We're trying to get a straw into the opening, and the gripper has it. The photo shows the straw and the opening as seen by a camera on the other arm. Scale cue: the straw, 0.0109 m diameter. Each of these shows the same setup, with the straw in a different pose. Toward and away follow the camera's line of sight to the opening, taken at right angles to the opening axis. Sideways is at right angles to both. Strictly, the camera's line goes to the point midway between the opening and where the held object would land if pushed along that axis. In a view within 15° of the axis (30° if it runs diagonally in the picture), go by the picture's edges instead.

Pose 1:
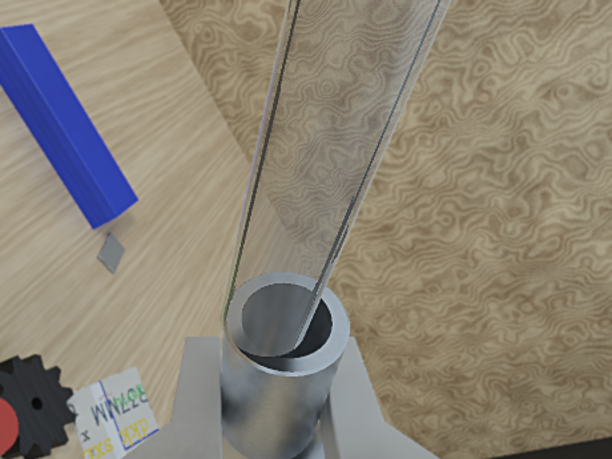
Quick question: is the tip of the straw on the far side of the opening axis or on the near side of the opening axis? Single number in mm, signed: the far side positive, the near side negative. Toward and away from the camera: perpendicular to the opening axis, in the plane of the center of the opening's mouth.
-4

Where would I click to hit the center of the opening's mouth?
x=286, y=319

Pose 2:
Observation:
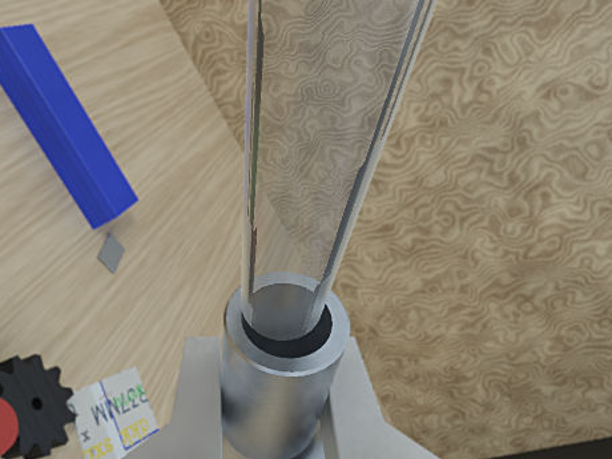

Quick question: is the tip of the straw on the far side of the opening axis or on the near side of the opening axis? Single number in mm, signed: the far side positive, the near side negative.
1

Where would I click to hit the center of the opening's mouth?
x=286, y=319

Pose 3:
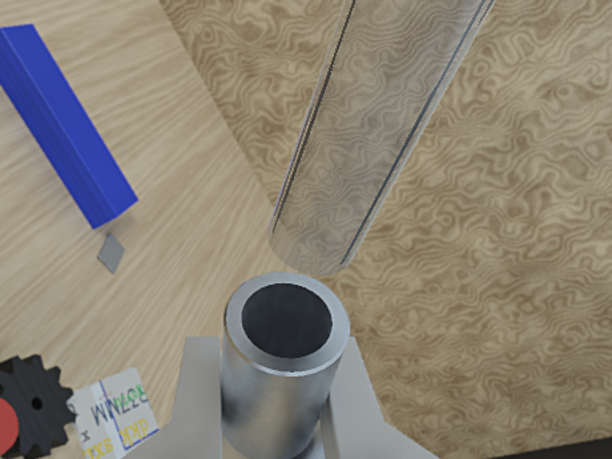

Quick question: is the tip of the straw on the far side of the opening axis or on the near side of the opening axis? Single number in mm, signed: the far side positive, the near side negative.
4

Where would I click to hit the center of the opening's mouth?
x=286, y=319

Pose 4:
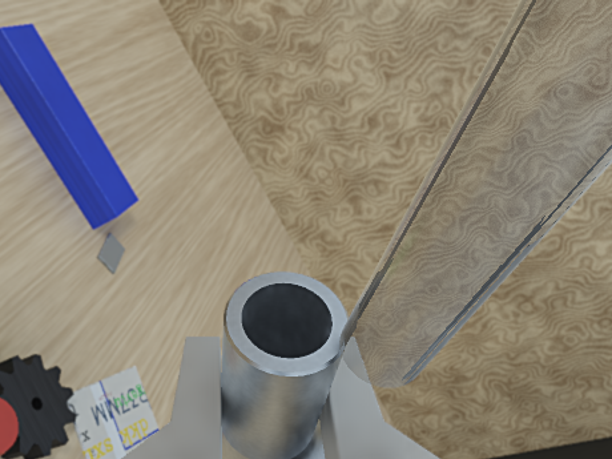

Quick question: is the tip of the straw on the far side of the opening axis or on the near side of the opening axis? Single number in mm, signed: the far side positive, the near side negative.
0

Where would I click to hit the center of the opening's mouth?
x=286, y=319

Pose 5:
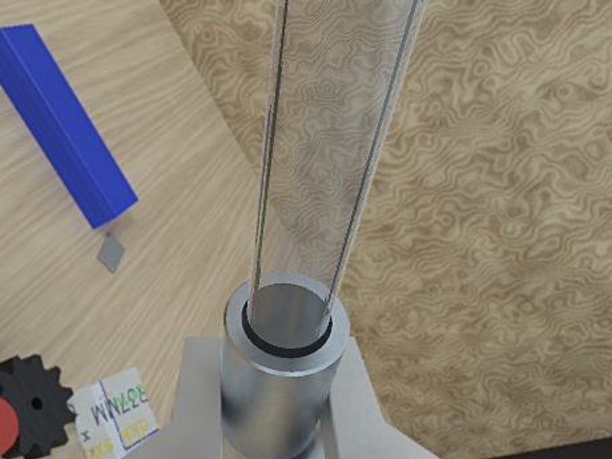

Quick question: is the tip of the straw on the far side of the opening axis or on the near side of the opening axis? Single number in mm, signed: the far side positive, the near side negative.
0

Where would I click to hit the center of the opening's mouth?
x=286, y=319
